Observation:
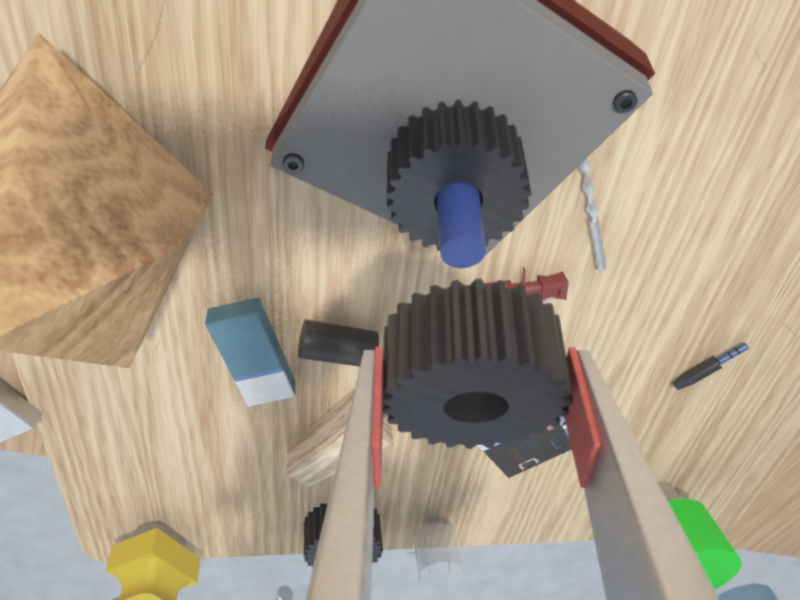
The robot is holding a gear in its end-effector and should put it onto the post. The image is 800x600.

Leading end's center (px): (471, 334)
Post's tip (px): (462, 252)
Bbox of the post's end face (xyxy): [440, 236, 485, 268]
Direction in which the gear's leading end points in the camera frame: [0.02, -0.79, 0.61]
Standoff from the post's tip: 28.1 mm
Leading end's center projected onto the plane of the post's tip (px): (463, 247)
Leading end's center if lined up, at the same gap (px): (470, 339)
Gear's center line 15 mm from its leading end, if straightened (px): (476, 389)

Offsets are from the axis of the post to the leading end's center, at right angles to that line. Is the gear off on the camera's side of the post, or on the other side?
the camera's side

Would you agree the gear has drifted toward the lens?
Yes

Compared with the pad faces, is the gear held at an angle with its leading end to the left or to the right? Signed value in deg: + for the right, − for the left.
+1

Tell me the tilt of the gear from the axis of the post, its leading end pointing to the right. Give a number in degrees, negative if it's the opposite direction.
+1

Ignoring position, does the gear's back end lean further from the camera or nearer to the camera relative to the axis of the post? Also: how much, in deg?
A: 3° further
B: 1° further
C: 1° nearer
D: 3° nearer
A

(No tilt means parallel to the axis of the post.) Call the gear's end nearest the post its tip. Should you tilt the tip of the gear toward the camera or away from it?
away
